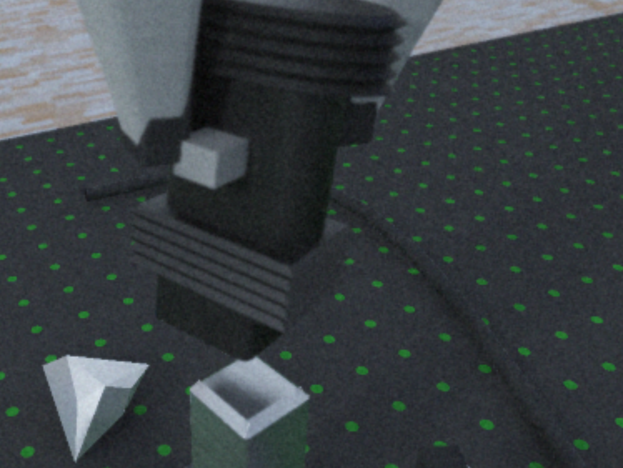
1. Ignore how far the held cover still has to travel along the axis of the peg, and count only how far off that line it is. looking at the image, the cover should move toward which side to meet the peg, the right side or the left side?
the right side
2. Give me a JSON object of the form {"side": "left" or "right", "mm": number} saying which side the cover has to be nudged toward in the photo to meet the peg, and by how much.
{"side": "right", "mm": 4}
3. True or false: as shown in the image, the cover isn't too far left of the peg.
False
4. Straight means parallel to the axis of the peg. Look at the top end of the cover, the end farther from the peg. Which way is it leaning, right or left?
Right
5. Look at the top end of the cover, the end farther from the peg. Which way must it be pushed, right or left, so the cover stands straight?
Left
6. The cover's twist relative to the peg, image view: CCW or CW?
CCW
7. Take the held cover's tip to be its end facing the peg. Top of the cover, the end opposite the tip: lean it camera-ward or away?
Camera-ward
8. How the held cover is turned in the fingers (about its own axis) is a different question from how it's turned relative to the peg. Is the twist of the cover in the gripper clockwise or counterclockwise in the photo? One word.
counterclockwise
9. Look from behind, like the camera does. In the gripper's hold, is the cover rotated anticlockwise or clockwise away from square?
It's rotated anticlockwise by 29.2 degrees.
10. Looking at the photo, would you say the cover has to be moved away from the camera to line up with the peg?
No
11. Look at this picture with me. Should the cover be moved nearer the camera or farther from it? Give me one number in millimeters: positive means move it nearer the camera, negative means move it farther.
+4 mm
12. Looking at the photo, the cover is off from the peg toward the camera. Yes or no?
No
